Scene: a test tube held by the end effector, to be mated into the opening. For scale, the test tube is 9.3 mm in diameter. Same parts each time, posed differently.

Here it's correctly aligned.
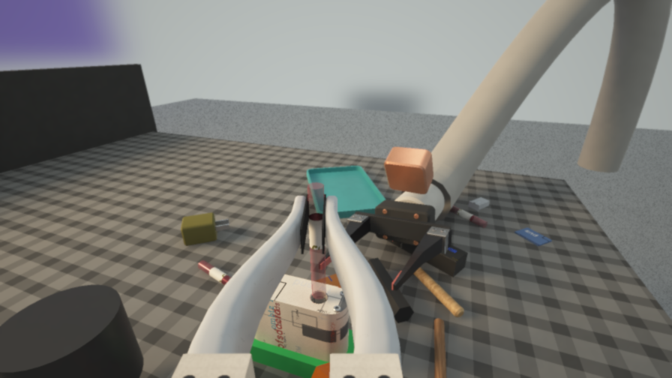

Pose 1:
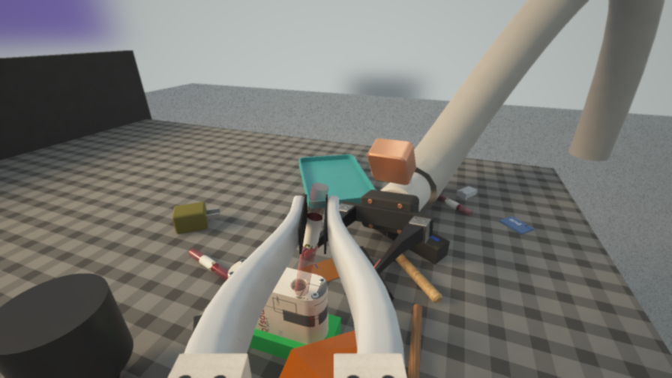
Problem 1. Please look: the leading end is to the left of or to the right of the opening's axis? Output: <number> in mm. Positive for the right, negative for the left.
1.3
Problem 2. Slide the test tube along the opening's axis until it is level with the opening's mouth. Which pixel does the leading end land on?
[301, 294]

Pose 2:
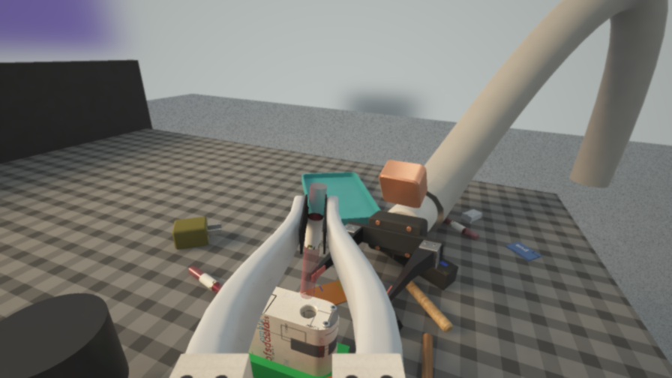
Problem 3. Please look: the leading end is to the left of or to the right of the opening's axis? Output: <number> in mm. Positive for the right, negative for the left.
-1.2
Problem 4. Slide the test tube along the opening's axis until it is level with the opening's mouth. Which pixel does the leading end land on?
[307, 306]

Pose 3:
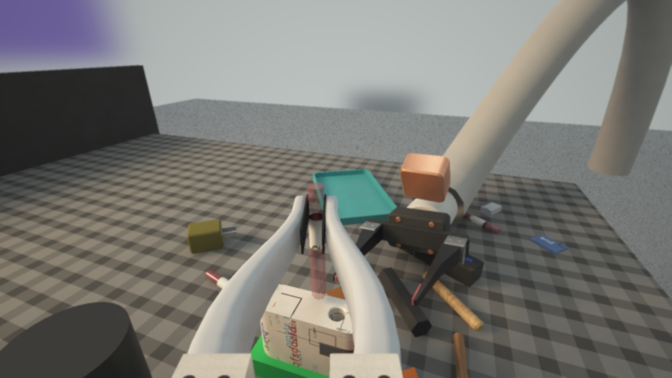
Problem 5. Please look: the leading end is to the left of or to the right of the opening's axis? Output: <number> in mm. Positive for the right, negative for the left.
-11.7
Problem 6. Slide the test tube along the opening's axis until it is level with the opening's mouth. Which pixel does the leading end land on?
[319, 299]
